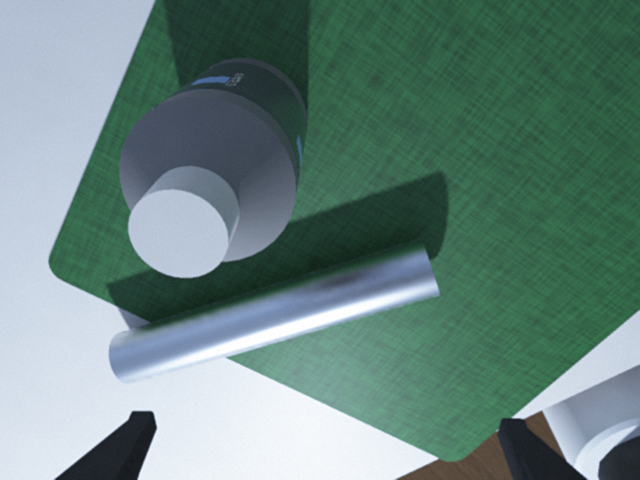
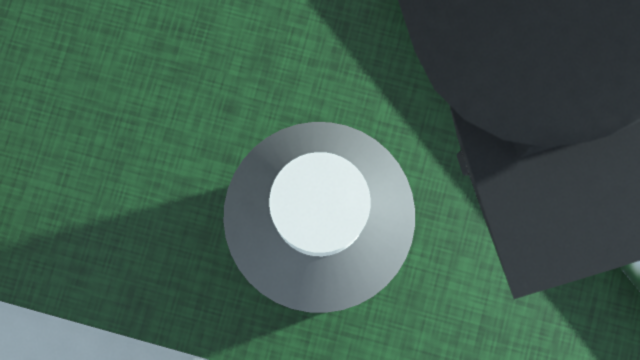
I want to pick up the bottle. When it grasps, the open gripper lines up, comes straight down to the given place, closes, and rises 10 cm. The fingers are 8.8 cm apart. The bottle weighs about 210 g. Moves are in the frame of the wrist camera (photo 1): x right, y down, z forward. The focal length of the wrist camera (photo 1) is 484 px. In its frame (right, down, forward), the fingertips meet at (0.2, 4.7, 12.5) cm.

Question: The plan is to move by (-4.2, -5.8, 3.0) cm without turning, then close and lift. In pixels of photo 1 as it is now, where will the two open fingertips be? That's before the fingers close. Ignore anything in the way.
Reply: (56, 203) and (330, 206)

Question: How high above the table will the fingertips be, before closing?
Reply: 10.2 cm

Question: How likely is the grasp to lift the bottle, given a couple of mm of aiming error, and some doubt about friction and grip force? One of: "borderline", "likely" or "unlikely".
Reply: likely

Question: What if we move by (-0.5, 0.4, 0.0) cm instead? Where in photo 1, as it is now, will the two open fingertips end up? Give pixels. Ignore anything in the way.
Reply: (135, 435) and (476, 442)

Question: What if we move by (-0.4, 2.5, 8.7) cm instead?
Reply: (214, 402) and (414, 406)
